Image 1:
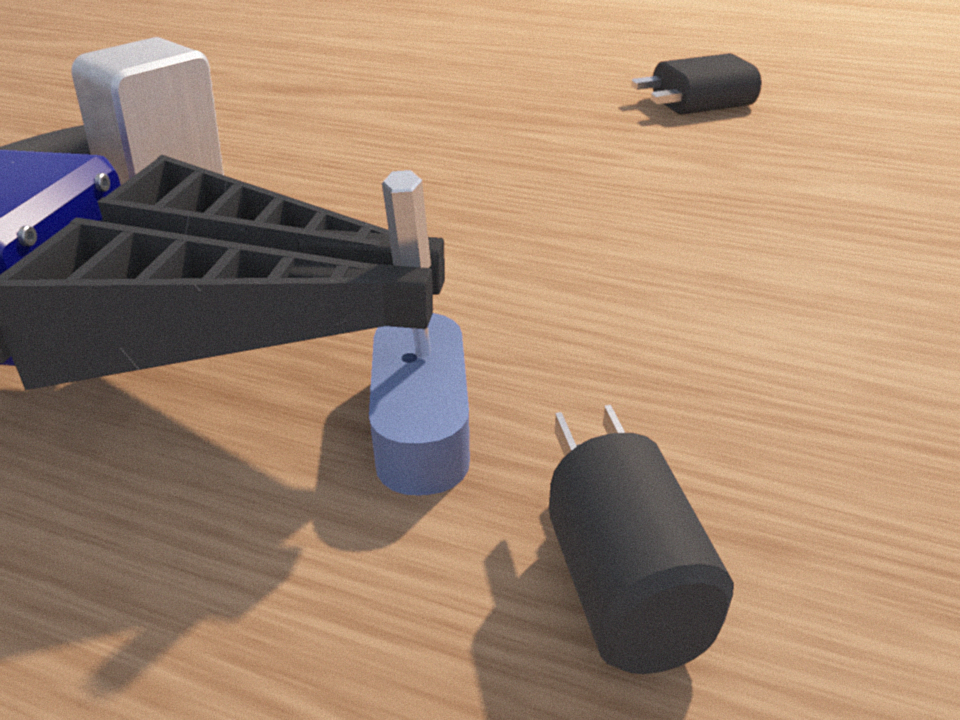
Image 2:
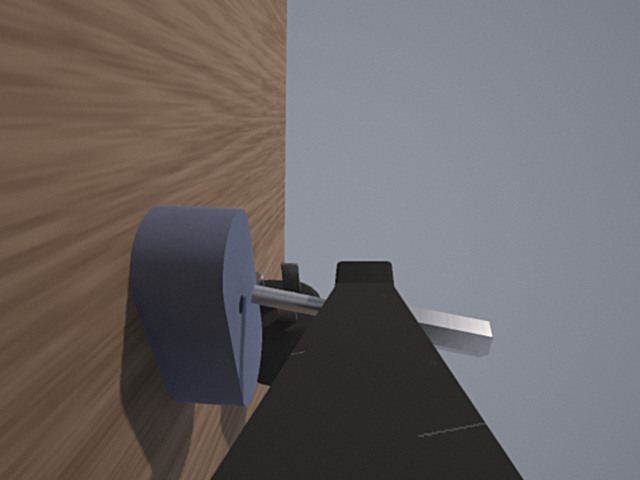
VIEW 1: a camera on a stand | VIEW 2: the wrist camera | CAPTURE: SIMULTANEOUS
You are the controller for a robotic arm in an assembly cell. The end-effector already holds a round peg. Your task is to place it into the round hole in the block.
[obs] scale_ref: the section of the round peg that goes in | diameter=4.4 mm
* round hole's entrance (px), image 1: (409, 357)
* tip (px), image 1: (423, 351)
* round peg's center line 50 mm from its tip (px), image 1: (404, 206)
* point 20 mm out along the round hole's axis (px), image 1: (404, 298)
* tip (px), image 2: (253, 293)
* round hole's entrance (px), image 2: (241, 305)
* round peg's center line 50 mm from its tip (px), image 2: (456, 334)
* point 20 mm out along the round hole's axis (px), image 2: (326, 309)
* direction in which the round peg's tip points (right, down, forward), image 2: [-0.98, -0.20, -0.01]
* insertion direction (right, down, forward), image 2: [-1.00, -0.05, 0.07]
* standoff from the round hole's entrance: 2.0 mm
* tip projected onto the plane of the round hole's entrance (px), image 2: (244, 293)
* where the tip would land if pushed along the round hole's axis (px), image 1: (423, 357)
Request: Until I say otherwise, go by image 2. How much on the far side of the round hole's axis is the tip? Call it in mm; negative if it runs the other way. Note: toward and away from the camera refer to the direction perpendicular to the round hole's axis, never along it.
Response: 2.9
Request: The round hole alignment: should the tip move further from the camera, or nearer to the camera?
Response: nearer
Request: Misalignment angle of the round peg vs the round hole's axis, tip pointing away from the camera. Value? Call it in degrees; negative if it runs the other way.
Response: -5
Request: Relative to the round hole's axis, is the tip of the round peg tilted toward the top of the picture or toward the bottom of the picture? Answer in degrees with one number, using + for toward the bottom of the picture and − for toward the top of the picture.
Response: -8
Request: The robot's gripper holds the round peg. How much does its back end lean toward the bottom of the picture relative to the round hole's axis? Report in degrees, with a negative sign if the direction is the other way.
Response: 8
